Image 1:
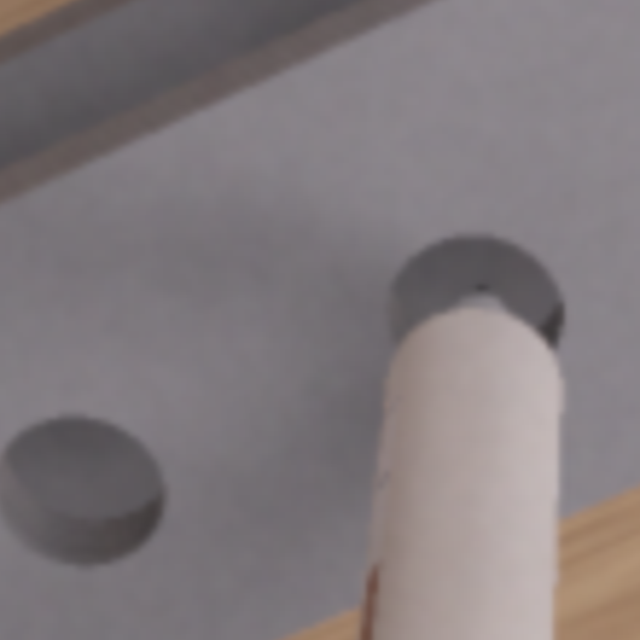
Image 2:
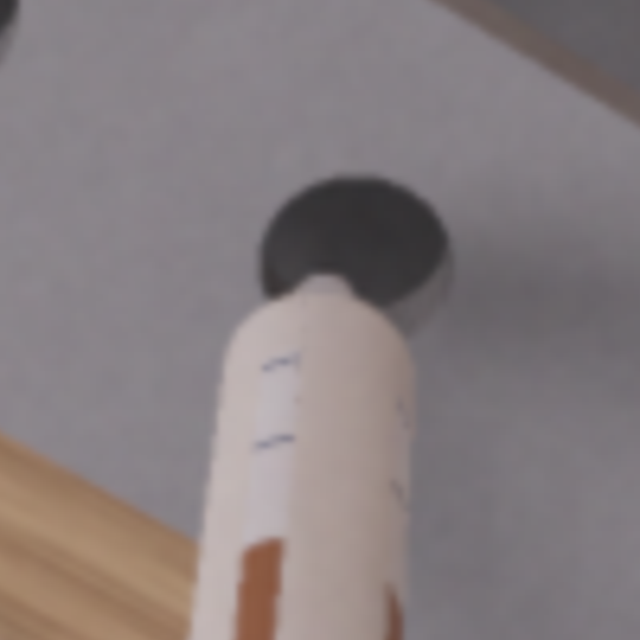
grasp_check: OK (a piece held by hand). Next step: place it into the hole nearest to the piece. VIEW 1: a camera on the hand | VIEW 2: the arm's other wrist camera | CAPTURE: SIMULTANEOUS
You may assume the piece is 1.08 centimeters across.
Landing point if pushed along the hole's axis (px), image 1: (481, 291)
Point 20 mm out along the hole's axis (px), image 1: (463, 465)

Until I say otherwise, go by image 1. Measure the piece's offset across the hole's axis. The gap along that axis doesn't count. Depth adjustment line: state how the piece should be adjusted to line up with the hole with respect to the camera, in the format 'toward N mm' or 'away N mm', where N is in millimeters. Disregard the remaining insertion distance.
away 1.8 mm

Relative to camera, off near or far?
Near

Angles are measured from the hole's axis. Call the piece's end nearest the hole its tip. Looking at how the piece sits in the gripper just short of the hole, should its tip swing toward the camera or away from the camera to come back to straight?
Its tip should swing 2° toward the camera.

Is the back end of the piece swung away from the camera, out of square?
No
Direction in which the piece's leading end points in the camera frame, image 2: [0.01, -0.45, 0.89]
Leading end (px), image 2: (327, 273)
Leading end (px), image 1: (481, 292)
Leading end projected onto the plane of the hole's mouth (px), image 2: (327, 272)
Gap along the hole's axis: 0.2 mm
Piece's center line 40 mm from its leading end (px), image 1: (458, 589)
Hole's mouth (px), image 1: (474, 314)
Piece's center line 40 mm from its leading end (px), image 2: (300, 602)
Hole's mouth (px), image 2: (356, 265)
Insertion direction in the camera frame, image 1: [0.01, -0.49, 0.87]

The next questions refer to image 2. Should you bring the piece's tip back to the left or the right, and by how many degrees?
The left, 2°

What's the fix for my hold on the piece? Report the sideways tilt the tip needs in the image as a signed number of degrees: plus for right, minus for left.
-2°
